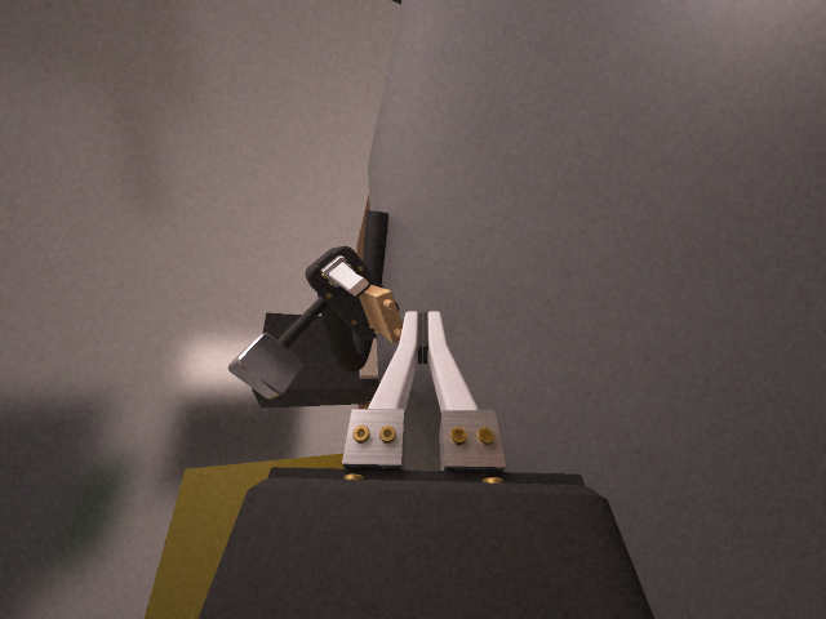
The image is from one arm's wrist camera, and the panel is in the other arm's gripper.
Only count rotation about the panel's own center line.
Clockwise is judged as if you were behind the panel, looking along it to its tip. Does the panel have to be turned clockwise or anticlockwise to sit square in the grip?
clockwise
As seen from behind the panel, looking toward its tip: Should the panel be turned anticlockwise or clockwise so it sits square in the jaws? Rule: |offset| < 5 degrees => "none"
clockwise
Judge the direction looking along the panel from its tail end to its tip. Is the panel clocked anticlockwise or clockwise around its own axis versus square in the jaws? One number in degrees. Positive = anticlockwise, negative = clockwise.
20
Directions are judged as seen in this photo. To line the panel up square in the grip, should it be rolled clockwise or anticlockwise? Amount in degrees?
anticlockwise, 20 degrees
